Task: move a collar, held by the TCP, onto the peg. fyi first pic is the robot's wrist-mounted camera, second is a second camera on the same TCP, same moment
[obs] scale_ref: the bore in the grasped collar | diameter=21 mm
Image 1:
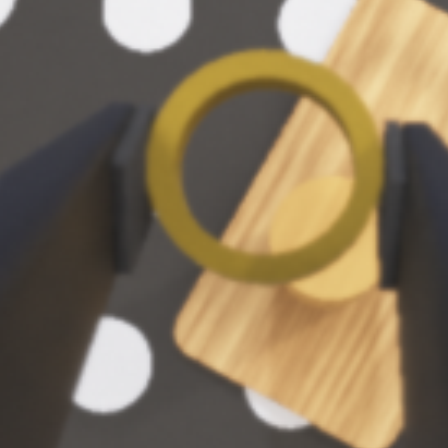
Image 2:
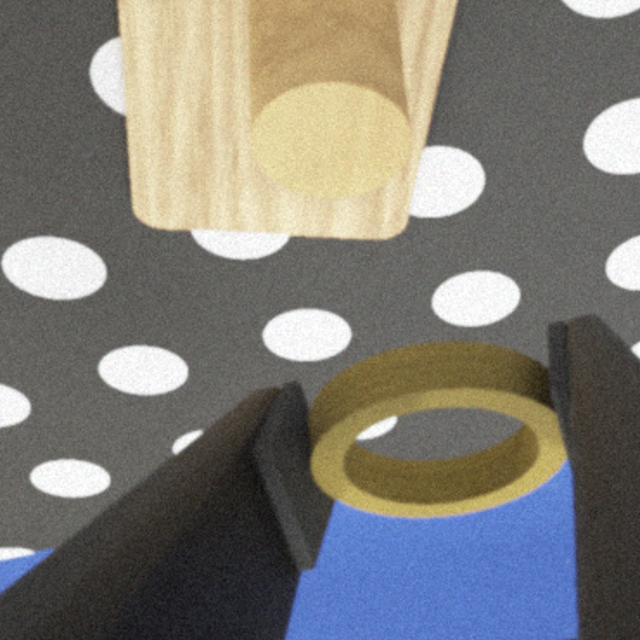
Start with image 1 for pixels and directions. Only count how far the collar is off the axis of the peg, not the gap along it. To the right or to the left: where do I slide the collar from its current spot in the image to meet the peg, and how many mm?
To the right, 9 mm
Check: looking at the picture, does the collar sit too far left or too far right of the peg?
Too far left
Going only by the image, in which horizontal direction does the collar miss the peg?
Leftward
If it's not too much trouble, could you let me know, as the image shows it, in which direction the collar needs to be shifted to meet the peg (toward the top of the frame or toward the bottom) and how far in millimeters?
Toward the bottom of the frame, 3 mm
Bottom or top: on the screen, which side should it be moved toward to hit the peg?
bottom
